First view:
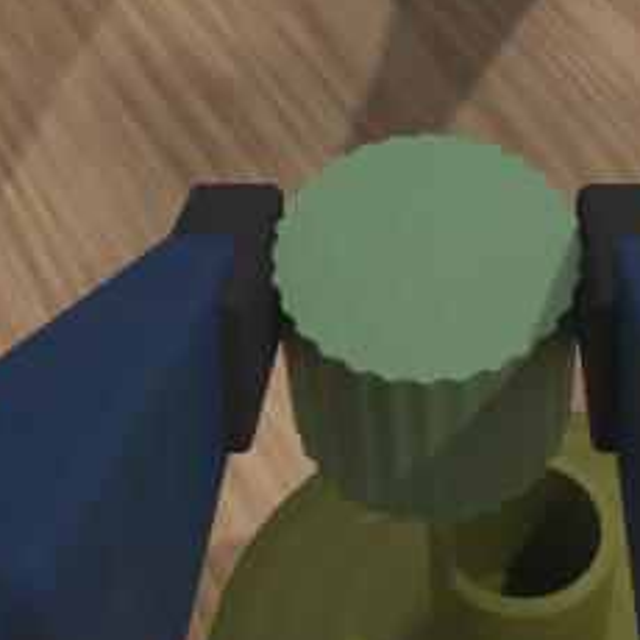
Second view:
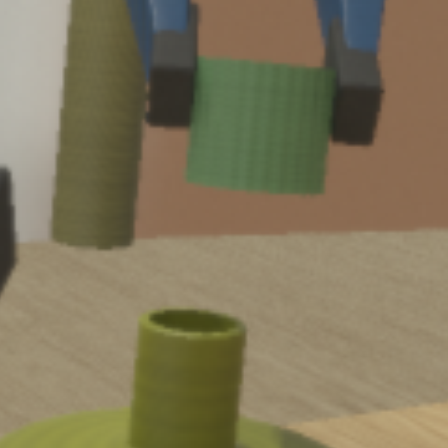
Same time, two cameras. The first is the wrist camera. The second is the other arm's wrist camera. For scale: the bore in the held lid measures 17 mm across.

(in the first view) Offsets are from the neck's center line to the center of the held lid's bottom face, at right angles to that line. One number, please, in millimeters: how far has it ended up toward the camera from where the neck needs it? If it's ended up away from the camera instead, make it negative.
+1.7 mm
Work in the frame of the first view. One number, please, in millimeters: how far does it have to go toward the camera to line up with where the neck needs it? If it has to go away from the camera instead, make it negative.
-1.7 mm
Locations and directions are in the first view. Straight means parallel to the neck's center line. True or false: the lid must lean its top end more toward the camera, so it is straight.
False
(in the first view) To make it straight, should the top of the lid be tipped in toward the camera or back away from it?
It should be tipped 4 degrees back away from the camera.
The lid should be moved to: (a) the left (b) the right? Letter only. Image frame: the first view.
b
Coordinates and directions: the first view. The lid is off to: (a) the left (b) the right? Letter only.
a
